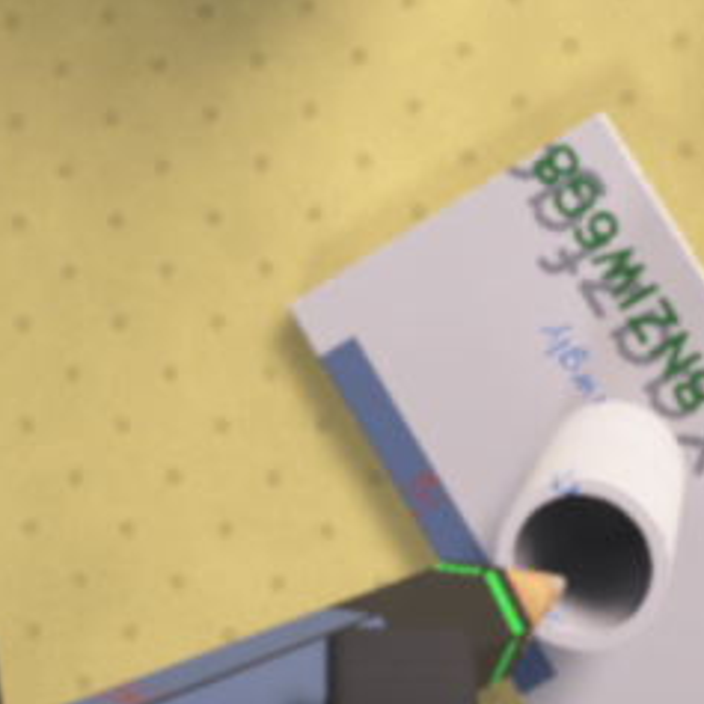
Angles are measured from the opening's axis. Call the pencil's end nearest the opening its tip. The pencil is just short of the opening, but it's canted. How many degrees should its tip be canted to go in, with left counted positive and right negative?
+23°

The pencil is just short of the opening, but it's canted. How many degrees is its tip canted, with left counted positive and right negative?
-23°

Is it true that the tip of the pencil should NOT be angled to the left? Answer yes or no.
no

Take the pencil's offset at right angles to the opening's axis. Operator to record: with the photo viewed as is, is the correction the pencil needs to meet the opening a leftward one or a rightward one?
Rightward

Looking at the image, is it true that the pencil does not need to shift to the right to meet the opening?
No
